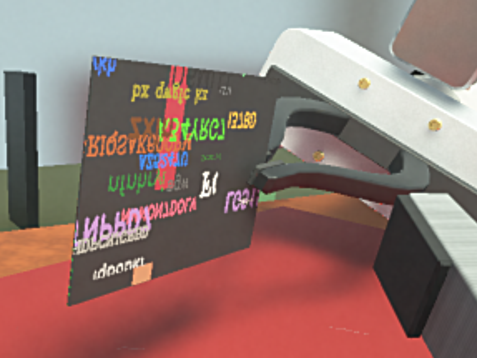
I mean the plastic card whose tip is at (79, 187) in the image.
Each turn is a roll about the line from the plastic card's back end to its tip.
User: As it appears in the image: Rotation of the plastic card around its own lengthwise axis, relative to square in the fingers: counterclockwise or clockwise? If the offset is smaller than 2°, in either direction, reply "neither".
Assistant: Counterclockwise
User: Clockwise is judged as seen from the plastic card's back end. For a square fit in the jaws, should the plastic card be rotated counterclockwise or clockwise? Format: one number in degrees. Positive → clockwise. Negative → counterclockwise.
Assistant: -22
